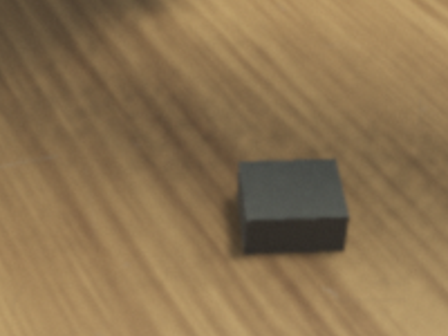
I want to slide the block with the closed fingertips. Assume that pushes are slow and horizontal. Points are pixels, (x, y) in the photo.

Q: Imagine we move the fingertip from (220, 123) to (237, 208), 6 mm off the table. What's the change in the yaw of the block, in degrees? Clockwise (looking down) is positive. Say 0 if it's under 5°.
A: -42
